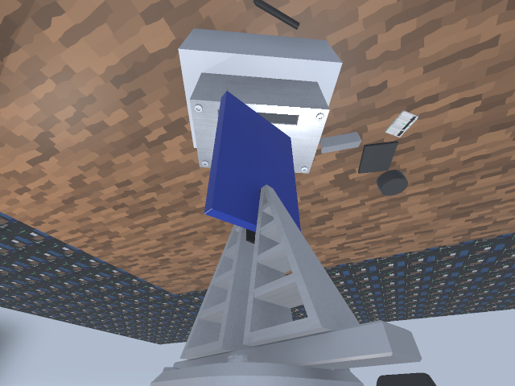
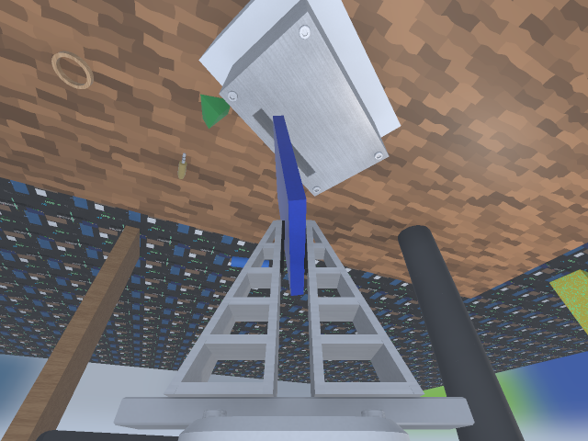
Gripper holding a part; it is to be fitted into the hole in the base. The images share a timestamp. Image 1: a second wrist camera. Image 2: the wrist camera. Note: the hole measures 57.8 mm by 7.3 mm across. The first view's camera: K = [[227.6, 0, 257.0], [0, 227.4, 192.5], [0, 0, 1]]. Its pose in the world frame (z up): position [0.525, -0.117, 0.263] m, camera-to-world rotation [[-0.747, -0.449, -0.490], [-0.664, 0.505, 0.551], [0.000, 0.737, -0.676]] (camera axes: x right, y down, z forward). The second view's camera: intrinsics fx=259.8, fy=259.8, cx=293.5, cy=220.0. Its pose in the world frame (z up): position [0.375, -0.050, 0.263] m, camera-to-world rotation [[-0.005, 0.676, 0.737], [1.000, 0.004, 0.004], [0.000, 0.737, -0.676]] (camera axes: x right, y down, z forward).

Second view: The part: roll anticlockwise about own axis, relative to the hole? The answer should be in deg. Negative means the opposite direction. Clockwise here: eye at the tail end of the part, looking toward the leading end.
-37

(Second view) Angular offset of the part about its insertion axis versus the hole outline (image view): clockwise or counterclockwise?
clockwise

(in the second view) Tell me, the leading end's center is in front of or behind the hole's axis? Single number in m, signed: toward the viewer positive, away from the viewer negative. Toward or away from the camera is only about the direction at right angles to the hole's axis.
-0.003

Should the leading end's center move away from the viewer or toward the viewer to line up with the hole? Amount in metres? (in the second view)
toward, 0.003 m

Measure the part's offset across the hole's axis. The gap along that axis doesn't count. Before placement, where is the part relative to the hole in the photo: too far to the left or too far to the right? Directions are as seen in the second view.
It's too far to the left.

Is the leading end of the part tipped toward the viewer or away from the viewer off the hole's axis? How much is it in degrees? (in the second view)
away, 7 degrees

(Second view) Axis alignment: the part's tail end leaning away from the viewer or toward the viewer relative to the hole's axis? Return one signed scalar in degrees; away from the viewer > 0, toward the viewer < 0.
-7
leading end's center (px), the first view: (259, 119)
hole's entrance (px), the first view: (258, 117)
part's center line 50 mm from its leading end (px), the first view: (259, 179)
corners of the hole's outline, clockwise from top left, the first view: (217, 109), (298, 115), (296, 124), (218, 119)
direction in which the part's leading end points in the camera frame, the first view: [0.00, -0.84, 0.54]
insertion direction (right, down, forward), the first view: [0.00, -0.74, 0.68]
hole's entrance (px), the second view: (286, 146)
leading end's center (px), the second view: (280, 160)
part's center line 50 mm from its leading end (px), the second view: (288, 209)
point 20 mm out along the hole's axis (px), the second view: (286, 164)
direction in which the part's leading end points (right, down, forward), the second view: [-0.13, -0.65, 0.75]
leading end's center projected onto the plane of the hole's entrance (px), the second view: (280, 150)
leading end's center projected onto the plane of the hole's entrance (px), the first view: (258, 110)
